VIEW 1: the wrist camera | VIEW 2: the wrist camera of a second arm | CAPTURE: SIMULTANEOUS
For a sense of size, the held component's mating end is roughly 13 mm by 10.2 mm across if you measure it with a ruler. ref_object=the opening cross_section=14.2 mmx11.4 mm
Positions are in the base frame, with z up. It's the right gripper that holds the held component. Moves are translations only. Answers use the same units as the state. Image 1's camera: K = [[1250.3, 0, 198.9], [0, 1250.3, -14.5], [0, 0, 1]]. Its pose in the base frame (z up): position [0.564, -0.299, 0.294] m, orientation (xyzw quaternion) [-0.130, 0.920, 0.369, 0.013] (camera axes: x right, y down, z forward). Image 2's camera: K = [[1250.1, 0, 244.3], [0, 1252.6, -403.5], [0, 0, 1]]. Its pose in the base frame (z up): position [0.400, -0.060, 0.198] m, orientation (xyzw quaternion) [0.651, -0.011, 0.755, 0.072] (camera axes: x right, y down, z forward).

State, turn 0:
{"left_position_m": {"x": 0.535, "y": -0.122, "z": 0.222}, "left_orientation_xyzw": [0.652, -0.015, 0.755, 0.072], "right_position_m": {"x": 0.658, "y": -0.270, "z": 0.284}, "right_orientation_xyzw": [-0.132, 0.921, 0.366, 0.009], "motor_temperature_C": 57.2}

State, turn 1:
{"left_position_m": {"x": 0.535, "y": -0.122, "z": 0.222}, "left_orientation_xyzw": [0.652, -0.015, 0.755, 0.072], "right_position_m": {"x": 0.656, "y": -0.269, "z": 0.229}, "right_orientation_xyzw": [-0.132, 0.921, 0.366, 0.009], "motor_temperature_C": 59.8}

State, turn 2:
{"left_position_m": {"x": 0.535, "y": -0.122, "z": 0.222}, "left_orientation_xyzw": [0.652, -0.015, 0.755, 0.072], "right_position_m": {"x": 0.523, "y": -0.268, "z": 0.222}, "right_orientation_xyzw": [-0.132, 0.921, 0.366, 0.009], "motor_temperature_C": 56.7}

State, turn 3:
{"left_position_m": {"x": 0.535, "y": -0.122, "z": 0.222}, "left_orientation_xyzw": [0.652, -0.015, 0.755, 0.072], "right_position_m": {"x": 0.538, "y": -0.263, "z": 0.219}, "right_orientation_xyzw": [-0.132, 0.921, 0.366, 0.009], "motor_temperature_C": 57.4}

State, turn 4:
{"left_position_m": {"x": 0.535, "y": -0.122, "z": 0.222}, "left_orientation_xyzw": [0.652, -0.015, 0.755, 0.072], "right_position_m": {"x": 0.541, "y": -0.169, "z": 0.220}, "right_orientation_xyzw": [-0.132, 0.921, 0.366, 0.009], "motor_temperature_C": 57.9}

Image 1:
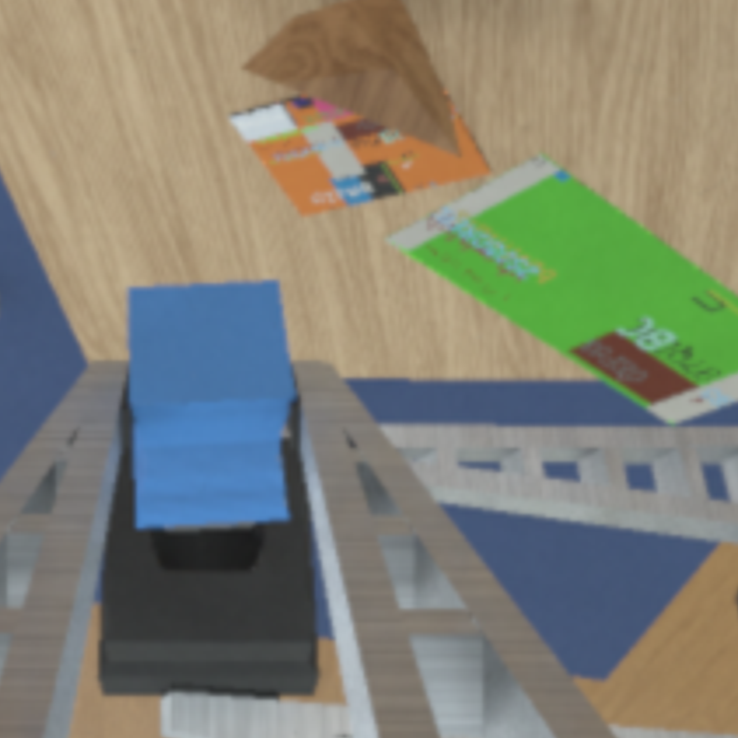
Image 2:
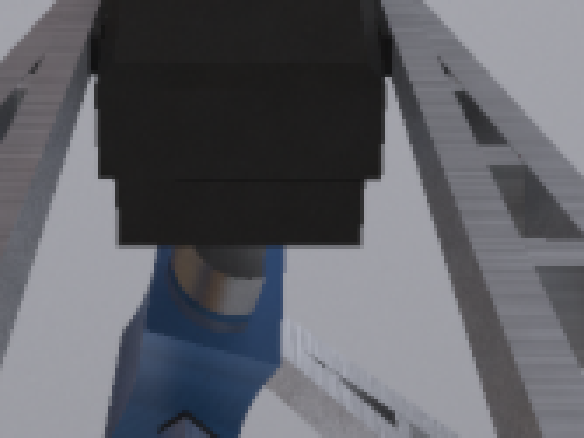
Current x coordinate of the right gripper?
0.541 m
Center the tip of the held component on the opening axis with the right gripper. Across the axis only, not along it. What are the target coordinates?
{"x": 0.541, "y": -0.169, "z": 0.220}
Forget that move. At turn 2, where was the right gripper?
{"x": 0.523, "y": -0.268, "z": 0.222}
